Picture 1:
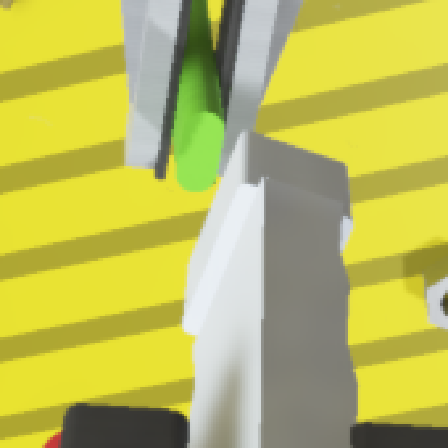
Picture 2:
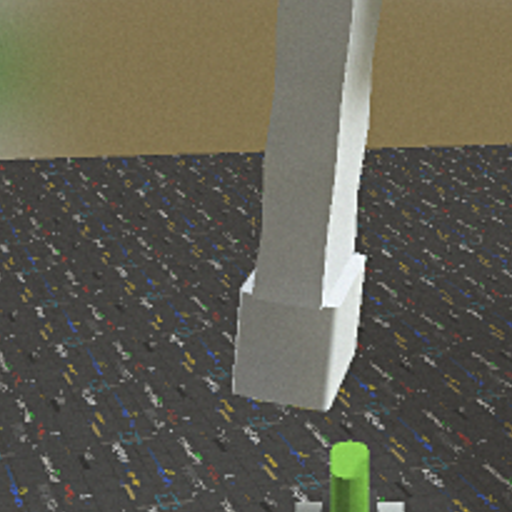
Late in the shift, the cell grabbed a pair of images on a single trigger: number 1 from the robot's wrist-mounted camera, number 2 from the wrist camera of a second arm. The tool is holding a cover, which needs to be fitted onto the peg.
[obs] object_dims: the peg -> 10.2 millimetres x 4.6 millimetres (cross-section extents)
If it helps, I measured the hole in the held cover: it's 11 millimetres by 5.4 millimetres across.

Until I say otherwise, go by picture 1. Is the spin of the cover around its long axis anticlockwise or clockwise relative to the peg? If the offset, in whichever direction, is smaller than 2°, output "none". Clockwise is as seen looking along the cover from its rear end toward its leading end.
Clockwise

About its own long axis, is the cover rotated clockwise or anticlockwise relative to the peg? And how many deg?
11° clockwise

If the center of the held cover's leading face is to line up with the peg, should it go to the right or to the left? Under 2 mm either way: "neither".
Left

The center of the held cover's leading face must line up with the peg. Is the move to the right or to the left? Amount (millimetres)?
6.2 mm left

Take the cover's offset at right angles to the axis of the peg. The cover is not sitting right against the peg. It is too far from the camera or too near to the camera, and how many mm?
Too far from the camera, by 2.3 mm.

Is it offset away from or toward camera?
Away

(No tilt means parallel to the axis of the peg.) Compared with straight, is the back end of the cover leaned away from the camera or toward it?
Toward the camera

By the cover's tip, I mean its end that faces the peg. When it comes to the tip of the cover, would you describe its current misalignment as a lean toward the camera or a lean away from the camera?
Away

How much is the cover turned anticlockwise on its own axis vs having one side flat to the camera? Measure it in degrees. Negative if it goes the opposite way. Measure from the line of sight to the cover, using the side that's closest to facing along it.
-20

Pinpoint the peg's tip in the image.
(200, 153)

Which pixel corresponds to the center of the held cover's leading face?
(267, 216)

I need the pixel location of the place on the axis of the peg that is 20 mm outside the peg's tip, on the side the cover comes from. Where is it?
(210, 251)

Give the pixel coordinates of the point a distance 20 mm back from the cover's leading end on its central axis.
(266, 310)

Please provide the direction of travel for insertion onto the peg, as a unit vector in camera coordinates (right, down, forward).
[-0.02, -0.49, 0.87]

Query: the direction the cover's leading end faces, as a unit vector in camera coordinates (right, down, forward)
[0.08, -0.41, 0.91]

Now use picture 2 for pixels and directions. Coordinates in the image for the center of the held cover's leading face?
(295, 372)

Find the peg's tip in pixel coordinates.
(349, 459)

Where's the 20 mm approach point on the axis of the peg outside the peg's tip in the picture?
(349, 305)

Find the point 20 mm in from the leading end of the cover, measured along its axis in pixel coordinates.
(311, 219)

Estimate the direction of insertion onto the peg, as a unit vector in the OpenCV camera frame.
[0.00, 0.98, 0.20]

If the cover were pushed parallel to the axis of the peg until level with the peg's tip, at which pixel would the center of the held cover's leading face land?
(296, 457)

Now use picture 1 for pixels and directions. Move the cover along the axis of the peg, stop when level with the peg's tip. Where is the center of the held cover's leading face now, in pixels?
(258, 163)

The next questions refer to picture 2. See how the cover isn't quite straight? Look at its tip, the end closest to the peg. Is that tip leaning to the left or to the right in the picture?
Left

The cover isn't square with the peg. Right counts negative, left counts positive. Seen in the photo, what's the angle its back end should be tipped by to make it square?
6°

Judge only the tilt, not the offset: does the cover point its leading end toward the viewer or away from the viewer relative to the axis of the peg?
Away

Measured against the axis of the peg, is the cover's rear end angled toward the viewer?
Yes
